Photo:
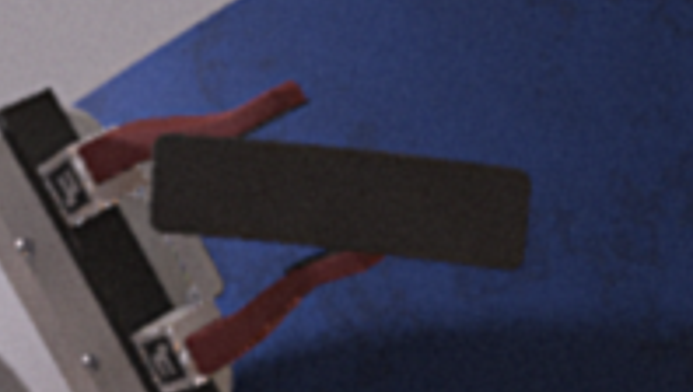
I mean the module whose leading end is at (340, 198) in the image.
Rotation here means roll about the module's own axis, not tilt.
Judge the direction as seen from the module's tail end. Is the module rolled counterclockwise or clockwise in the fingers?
counterclockwise
